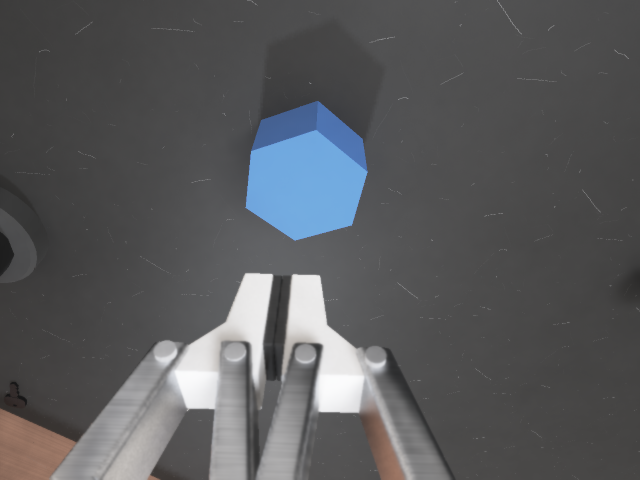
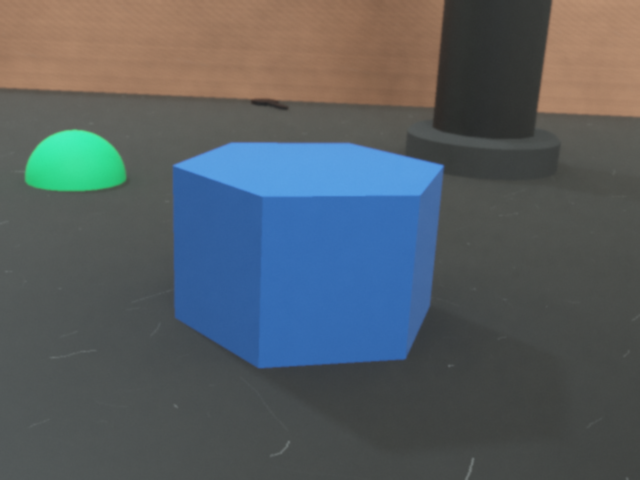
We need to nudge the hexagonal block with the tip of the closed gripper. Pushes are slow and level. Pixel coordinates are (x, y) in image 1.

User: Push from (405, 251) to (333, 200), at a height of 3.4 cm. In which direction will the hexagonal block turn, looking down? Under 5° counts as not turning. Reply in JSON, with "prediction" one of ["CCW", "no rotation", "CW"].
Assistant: {"prediction": "no rotation"}

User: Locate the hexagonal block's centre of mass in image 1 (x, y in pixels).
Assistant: (306, 172)
